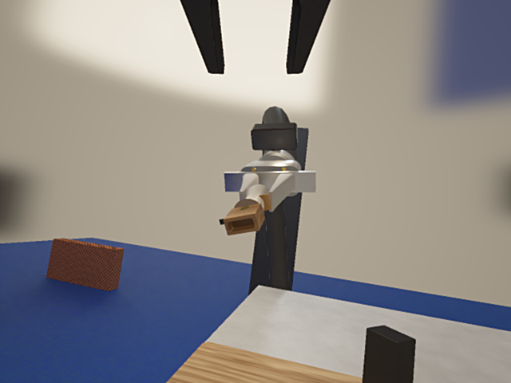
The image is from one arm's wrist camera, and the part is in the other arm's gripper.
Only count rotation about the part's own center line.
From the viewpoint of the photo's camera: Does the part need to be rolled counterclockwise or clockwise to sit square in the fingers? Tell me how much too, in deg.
Clockwise, 11.7°
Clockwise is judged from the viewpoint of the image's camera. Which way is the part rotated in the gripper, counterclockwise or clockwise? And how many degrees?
Counterclockwise, 11.7°
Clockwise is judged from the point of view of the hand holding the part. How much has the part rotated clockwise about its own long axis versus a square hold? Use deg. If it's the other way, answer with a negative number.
11.7
